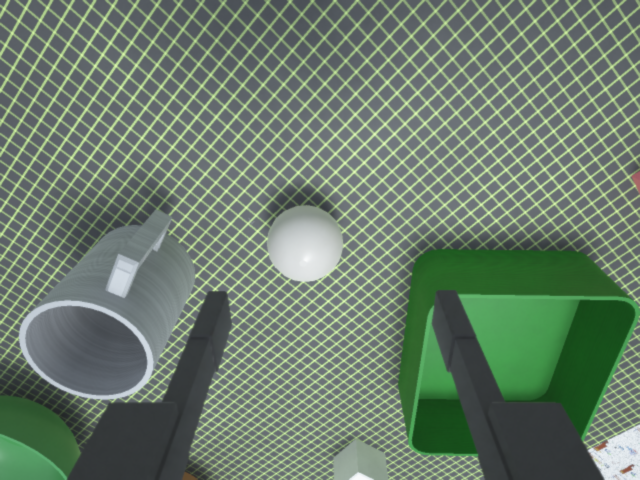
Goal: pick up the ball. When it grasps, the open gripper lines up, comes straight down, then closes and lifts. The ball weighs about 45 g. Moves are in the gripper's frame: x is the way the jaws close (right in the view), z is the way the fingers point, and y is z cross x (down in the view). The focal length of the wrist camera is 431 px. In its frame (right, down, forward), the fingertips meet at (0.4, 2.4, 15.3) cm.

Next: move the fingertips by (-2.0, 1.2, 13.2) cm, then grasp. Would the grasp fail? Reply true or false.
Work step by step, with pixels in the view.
Open fingertips: (242, 196) and (355, 195)
Their height above the table: 3.2 cm
Way in: clear.
Between the pads: nothing. They close 0.6 cm to the side of it.
Answer: true

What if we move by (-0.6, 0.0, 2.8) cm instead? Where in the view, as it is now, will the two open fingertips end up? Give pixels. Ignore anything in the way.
(229, 266) and (404, 265)

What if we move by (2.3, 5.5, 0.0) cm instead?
(299, 414) and (474, 414)

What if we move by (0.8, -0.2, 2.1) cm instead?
(258, 272) and (441, 271)

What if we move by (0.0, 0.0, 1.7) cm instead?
(238, 281) and (424, 280)
